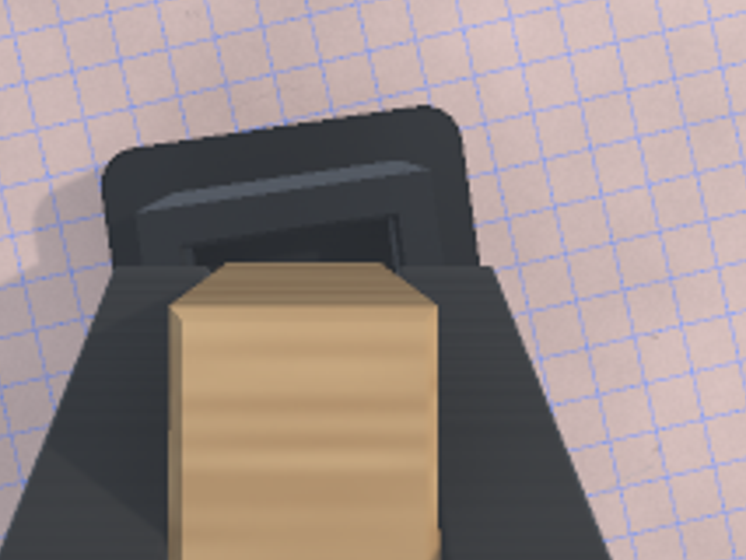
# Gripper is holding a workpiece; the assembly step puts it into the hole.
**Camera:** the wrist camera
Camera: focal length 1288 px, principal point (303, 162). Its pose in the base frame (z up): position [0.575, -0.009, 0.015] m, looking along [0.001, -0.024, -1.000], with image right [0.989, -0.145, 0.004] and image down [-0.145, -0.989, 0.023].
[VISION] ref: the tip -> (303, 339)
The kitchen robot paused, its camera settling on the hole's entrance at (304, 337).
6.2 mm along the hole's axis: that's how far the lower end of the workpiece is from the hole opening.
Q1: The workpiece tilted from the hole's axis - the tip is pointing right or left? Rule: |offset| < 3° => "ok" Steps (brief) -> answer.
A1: Tip at (303, 339)
50 mm back along its center line: (303, 409)
If it were straight, that would be at (306, 449)
The difference has a component of 2.9 px left
At about 13.78 px/mm, that's 2.9 / 13.78 = 0.2 mm
Its rear end leans asin(0.2 / 50) = 0° that way
Answer: ok
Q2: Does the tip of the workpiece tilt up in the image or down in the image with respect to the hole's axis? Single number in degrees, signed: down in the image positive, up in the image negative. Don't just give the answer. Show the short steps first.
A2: Tip at (303, 339)
50 mm back along its center line: (303, 409)
If it were straight, that would be at (306, 449)
The difference has a component of 39.6 px up in the image
At about 13.7 px/mm, that's 39.6 / 13.7 = 2.9 mm
Its rear end leans asin(2.9 / 50) = 3° that way, so its tip points down in the image
Answer: +3
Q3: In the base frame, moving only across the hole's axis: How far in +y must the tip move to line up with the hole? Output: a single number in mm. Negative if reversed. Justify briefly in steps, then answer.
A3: Move right ≈ 0.1 mm, along [0.99, -0.15, 0.00]
Move down in the image ≈ 0.9 mm, along [-0.15, -0.99, 0.00]
y: 0.1 × -0.15 + 0.9 × -0.99 = -0.9 mm
Answer: -0.9
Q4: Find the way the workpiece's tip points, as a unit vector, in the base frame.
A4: [0.00, -0.06, -1.00]
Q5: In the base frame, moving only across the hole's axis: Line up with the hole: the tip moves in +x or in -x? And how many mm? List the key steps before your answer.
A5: Move right ≈ 0.1 mm, along [0.99, -0.15, 0.00]
Move down in the image ≈ 0.9 mm, along [-0.15, -0.99, 0.00]
x: 0.1 × 0.99 + 0.9 × -0.15 = 0.0 mm
Answer: 0.0 mm
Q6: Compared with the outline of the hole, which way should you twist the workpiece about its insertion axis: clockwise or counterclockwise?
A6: Twist it counterclockwise.
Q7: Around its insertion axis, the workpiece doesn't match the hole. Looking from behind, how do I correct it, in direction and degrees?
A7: Counter-clockwise by 8°
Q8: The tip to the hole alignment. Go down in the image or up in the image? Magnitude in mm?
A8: 0.9 mm down
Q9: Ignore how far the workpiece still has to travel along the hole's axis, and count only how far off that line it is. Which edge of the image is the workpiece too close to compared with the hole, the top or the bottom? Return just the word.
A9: top
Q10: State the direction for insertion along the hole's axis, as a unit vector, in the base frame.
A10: [0.00, 0.00, -1.00]
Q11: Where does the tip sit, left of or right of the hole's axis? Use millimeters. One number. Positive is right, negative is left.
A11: -0.1
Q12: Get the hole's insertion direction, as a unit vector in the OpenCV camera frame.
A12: [0.00, -0.02, 1.00]
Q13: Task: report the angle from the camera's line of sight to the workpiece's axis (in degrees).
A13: 6
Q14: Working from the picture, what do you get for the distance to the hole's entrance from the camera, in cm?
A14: 15.1 cm
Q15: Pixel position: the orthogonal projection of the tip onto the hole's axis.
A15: (304, 346)
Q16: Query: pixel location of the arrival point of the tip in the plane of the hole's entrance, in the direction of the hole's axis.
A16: (303, 330)
